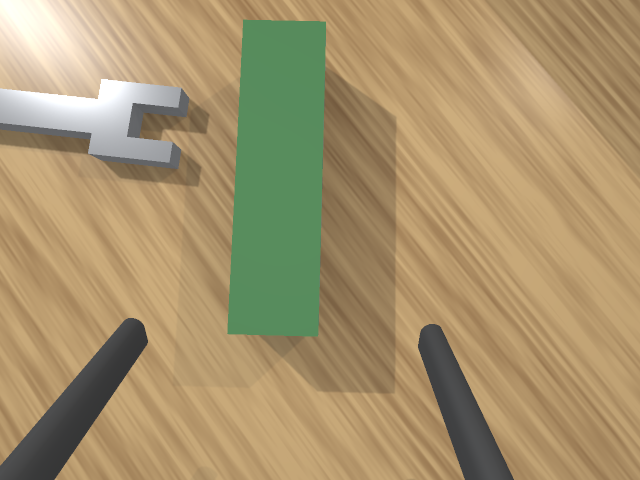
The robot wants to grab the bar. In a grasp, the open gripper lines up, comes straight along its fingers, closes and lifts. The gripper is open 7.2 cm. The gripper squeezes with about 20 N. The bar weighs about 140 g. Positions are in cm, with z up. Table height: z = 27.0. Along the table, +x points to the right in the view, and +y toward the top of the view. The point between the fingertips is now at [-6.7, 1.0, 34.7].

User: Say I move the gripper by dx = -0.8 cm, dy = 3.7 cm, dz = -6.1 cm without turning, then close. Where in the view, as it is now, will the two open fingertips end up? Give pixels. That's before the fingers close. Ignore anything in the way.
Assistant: [202, 226] and [360, 229]

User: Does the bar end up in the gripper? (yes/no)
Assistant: yes

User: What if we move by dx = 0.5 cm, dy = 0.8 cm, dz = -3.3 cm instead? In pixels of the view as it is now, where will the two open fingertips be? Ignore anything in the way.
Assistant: [208, 294] and [407, 298]

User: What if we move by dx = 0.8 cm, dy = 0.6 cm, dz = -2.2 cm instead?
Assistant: [206, 301] and [424, 305]

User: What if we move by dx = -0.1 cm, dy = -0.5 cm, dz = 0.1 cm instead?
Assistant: [139, 352] and [414, 357]

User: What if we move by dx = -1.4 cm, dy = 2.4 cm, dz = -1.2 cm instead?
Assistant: [125, 246] and [360, 250]

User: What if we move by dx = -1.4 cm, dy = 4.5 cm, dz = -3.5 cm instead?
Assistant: [163, 195] and [351, 198]

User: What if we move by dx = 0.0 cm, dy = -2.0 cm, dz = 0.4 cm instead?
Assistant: [135, 416] and [425, 422]

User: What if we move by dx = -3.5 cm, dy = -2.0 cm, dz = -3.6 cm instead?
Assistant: [98, 370] and [295, 374]
